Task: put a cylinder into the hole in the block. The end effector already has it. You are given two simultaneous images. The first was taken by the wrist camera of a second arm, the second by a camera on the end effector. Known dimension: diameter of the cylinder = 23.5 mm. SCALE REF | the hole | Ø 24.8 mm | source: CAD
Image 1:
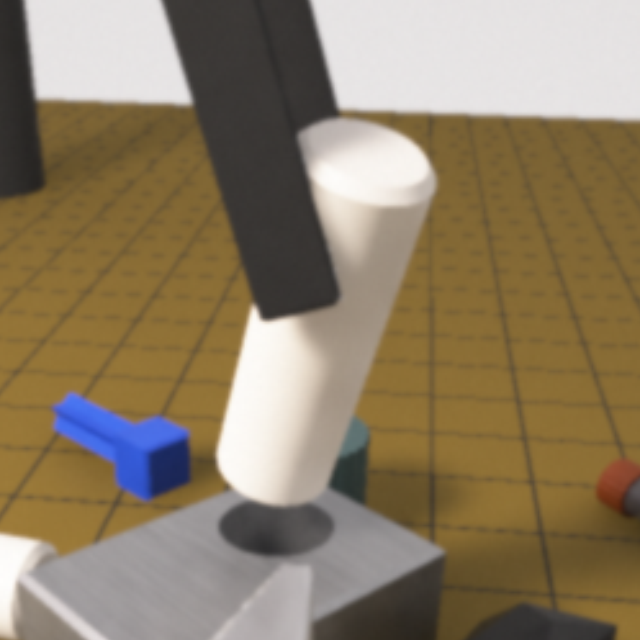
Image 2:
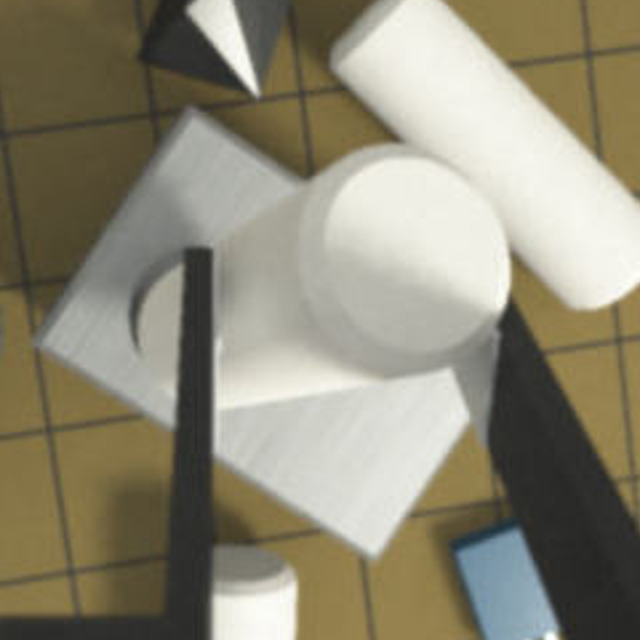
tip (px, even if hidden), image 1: [272, 470]
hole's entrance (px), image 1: [276, 525]
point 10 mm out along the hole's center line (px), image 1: [276, 484]
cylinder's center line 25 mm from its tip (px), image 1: [300, 377]
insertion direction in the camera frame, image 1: [-0.01, 0.84, 0.54]
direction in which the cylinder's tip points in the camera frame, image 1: [-0.22, 0.64, 0.74]
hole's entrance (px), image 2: [200, 316]
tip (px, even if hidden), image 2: [206, 335]
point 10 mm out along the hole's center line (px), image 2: [205, 326]
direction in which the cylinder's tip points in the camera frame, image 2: [-0.30, 0.20, 0.94]
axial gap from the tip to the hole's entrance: 13.1 mm
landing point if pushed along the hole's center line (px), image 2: [200, 322]
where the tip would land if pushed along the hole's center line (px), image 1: [271, 524]
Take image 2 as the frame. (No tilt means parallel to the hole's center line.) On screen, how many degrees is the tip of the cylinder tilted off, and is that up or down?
15.8°, down
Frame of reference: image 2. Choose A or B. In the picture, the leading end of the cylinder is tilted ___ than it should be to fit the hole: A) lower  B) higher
A
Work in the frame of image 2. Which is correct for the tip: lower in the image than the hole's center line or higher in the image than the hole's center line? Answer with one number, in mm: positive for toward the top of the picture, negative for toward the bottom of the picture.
-1.0
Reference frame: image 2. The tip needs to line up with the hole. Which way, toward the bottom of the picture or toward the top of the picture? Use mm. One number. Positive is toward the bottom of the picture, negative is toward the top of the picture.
-1.0
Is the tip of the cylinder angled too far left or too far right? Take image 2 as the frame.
Too far left
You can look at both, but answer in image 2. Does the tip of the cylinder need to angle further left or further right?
Further right
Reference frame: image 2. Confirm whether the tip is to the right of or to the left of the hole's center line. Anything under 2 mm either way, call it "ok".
ok
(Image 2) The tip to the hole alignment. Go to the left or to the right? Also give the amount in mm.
0.0 mm
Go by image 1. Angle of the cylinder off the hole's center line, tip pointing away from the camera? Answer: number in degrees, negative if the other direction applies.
16.7
